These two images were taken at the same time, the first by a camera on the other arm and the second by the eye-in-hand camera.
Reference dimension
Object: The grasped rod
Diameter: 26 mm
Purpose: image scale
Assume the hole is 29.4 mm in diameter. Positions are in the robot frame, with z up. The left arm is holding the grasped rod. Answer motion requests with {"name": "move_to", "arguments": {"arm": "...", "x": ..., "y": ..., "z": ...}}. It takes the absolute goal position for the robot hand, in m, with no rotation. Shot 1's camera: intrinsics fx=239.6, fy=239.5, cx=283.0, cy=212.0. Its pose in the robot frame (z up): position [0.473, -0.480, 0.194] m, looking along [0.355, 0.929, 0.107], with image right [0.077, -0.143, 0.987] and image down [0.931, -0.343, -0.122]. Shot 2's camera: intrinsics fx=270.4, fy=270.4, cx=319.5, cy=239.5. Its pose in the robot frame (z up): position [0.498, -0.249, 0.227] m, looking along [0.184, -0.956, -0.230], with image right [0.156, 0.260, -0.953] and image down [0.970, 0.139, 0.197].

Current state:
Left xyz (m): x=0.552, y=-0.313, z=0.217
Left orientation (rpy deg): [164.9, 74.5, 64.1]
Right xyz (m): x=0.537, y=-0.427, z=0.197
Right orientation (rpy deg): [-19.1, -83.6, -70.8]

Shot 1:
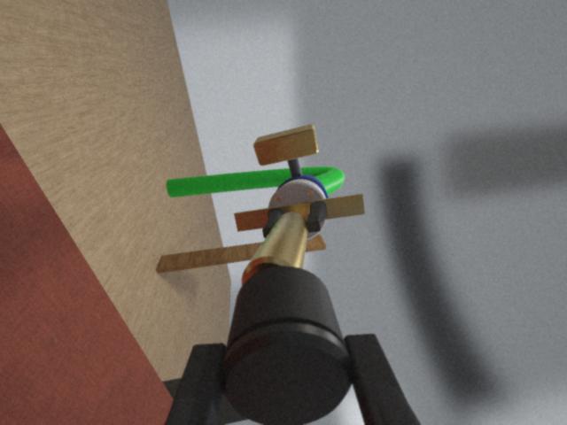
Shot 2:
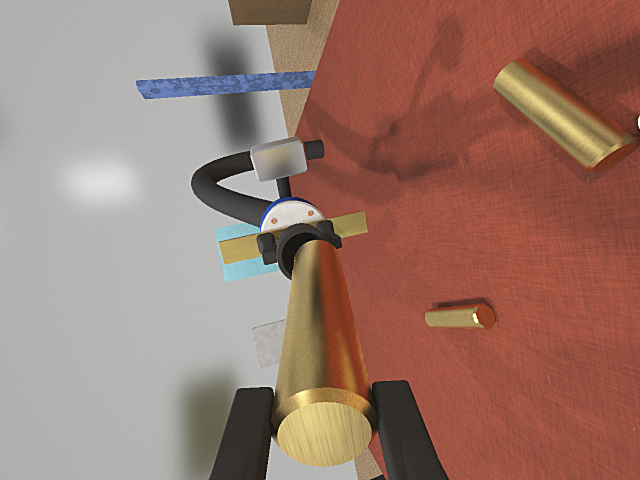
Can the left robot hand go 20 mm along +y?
{"name": "move_to", "arguments": {"arm": "left", "x": 0.552, "y": -0.293, "z": 0.217}}

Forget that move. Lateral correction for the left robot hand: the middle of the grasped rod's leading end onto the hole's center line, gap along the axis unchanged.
{"name": "move_to", "arguments": {"arm": "left", "x": 0.551, "y": -0.314, "z": 0.222}}
